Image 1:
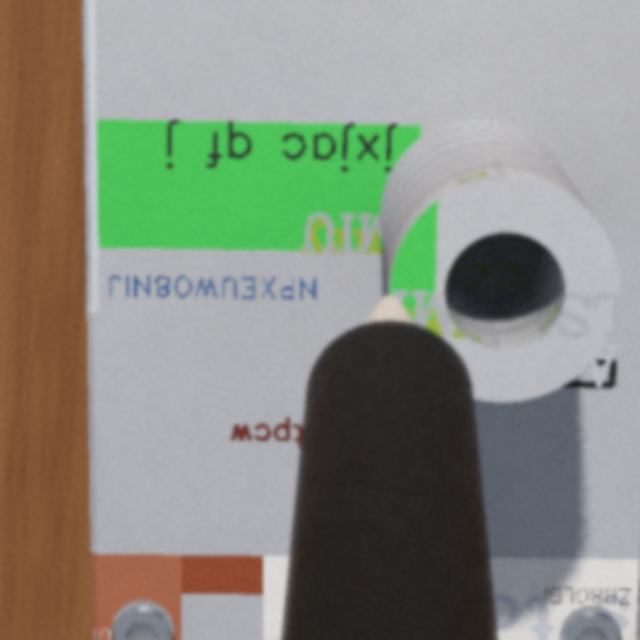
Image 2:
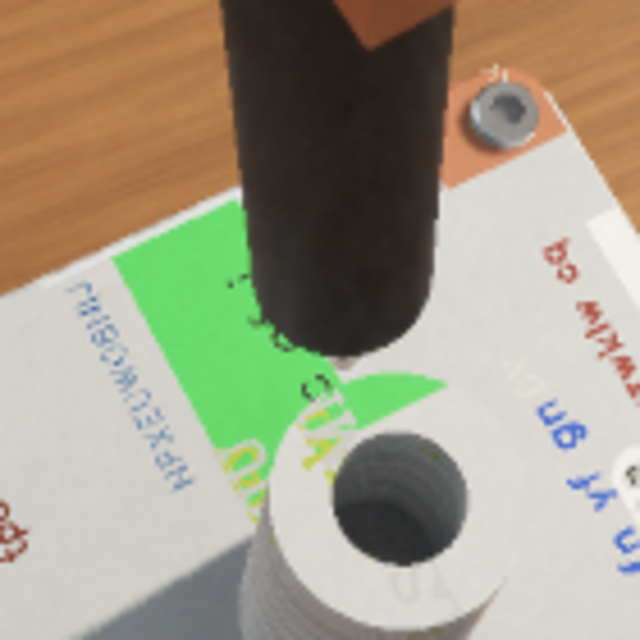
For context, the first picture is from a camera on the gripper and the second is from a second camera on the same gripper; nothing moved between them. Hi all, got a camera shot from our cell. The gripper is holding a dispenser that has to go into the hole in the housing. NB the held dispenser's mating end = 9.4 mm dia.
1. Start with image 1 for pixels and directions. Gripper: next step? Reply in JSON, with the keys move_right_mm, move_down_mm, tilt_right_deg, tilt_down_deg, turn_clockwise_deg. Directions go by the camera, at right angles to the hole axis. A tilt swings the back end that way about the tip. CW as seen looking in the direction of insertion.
{"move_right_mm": 10.0, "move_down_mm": 0.2, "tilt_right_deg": 2, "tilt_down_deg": -6, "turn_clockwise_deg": 0}
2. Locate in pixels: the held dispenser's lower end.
[389, 306]
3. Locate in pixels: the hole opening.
[505, 291]
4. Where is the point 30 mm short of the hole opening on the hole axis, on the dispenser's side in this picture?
[540, 388]
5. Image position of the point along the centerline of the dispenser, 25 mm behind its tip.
[389, 427]
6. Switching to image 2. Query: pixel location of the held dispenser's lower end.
[343, 358]
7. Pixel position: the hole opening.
[400, 497]
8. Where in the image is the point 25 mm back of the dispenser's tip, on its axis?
[341, 243]
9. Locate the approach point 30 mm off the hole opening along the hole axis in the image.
[458, 367]
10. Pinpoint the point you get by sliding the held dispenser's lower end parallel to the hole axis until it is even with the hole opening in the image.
[335, 384]
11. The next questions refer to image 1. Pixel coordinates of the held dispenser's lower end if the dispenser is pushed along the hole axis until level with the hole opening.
[387, 289]
